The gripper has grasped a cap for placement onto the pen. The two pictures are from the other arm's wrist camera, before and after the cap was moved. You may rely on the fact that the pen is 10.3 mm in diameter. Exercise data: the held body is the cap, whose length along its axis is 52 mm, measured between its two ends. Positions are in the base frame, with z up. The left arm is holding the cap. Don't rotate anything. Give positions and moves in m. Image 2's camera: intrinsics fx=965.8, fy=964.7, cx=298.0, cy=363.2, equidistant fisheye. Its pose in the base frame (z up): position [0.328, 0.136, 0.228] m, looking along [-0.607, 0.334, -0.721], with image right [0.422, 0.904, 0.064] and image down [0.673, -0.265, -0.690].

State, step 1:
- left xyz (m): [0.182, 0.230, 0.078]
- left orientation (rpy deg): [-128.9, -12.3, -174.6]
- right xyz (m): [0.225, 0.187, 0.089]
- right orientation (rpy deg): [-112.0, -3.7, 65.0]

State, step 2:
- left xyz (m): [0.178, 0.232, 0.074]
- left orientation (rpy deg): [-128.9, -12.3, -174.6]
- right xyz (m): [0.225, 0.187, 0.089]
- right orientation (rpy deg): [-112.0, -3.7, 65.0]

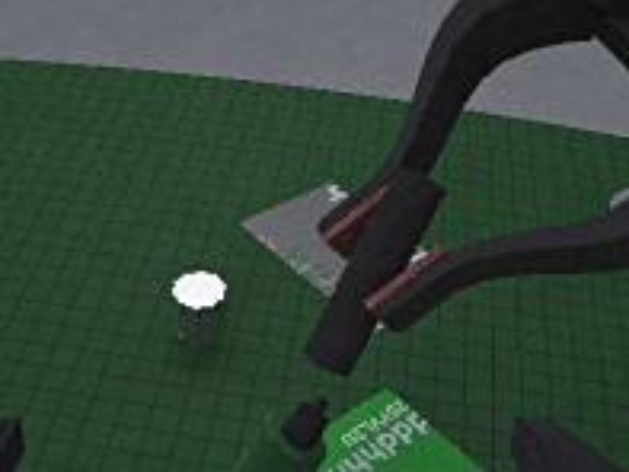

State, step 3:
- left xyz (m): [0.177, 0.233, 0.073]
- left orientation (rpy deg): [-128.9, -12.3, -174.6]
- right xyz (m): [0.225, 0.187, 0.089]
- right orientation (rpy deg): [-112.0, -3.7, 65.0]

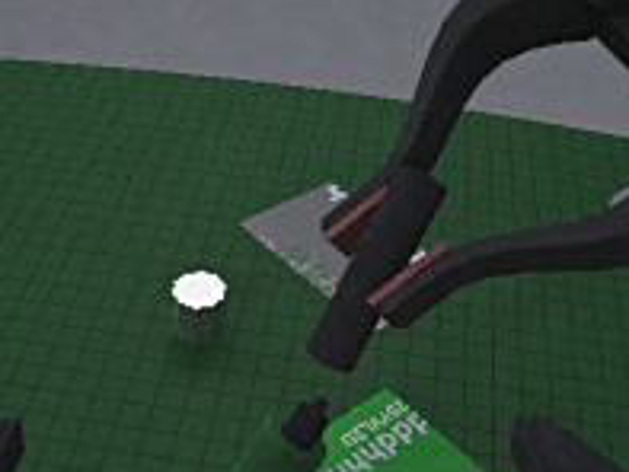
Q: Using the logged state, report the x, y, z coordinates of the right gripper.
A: [0.225, 0.187, 0.089]
